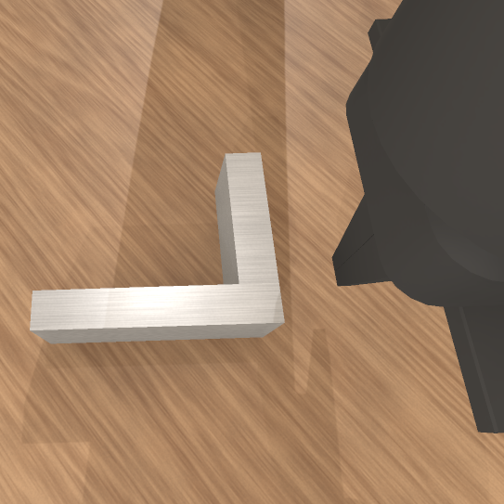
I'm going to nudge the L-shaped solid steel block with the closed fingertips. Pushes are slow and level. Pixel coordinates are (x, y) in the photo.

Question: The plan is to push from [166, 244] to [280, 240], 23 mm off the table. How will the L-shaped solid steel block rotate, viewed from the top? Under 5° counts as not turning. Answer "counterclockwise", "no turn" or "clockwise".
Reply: clockwise

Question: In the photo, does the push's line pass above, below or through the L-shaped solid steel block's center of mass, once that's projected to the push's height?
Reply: Above it

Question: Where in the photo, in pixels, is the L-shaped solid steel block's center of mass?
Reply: [190, 281]
